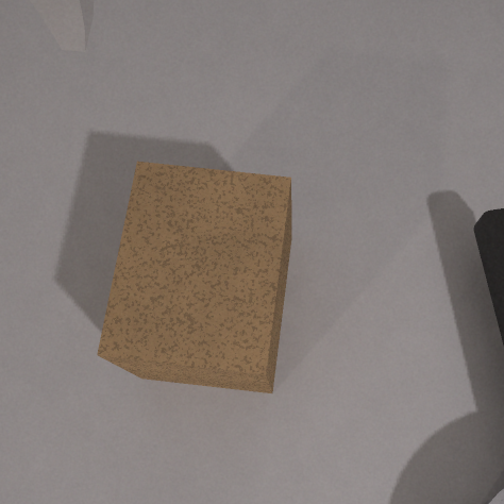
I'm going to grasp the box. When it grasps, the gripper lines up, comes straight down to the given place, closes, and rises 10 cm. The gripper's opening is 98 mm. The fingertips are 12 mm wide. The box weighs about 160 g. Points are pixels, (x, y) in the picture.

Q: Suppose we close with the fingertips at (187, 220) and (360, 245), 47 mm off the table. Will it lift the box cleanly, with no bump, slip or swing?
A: No
